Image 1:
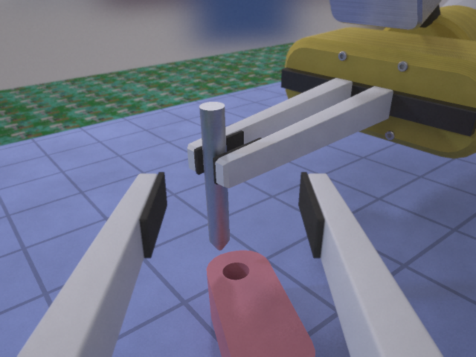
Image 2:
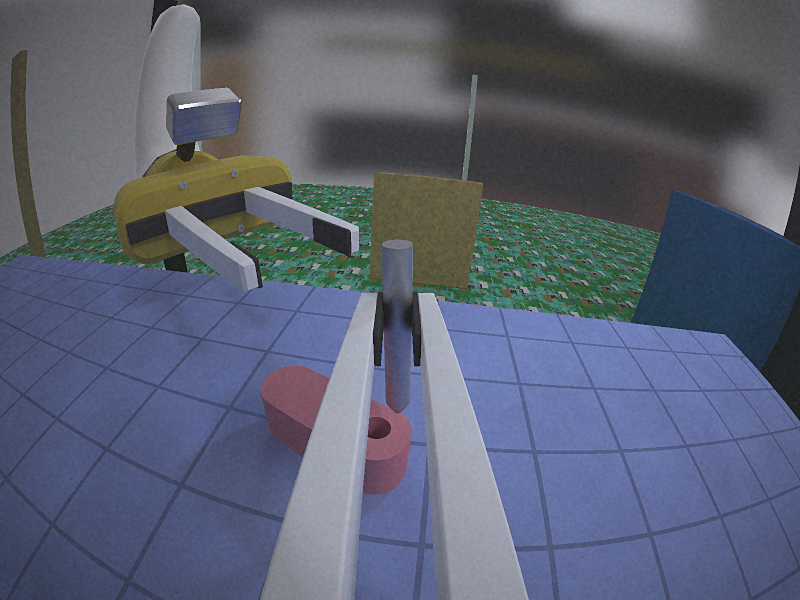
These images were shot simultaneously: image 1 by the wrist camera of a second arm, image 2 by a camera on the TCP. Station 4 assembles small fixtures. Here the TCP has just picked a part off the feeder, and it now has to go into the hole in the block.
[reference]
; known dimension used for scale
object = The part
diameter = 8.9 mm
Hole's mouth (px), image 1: [236, 270]
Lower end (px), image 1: [220, 248]
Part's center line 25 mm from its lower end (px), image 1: [217, 199]
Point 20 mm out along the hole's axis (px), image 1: [233, 231]
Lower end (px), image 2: [398, 411]
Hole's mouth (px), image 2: [376, 427]
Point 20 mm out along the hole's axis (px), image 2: [377, 390]
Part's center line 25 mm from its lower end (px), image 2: [397, 357]
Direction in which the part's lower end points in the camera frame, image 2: [0.00, 0.90, 0.44]
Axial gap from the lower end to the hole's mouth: 9 mm
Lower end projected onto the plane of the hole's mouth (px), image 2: [396, 426]
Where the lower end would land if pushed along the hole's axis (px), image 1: [221, 264]

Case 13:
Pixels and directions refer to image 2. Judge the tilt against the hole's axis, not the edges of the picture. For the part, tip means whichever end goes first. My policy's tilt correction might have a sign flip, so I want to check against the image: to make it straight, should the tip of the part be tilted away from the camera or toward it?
The tip should be tilted away from the camera.

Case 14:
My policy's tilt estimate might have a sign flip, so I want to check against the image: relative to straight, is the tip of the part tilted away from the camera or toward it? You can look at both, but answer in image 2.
The tip is tilted toward the camera.

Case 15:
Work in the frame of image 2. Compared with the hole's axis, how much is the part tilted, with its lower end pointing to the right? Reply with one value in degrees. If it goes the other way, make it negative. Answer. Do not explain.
4

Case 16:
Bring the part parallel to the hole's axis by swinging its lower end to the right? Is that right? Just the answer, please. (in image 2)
No

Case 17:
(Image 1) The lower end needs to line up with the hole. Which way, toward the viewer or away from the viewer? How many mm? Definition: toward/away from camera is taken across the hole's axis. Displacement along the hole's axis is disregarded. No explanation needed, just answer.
5 mm toward

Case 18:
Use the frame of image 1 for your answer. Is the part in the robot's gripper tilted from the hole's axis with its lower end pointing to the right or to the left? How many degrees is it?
1° left

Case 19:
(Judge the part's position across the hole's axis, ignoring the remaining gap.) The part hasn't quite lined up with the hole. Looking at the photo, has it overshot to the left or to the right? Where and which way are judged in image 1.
It has overshot to the left.

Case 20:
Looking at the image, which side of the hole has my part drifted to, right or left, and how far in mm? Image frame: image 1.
Left, 6 mm
